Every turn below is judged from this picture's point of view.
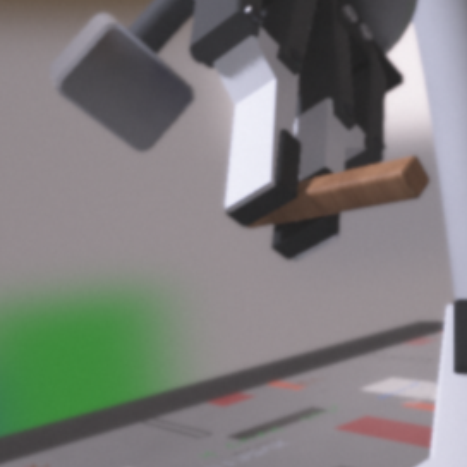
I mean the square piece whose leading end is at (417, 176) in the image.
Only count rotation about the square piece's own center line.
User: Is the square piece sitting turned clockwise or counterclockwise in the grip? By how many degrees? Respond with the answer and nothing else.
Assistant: Clockwise, 18 degrees
